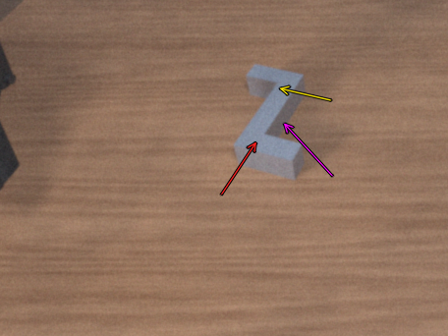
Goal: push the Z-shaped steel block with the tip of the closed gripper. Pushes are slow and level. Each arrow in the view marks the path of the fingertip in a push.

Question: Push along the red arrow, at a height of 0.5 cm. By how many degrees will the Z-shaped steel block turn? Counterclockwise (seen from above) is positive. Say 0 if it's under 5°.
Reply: 0
